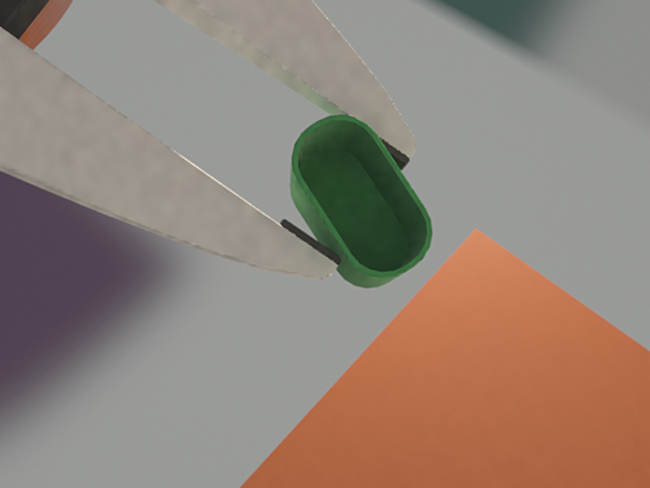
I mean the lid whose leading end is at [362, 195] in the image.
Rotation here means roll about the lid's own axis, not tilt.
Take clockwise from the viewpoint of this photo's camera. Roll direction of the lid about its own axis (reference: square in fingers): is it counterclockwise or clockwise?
clockwise
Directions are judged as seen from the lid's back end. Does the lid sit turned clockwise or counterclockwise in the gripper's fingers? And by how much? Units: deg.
counterclockwise, 23 deg
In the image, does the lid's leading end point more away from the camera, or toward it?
toward
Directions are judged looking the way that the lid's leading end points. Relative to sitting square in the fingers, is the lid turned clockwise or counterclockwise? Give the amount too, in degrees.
counterclockwise, 23 deg
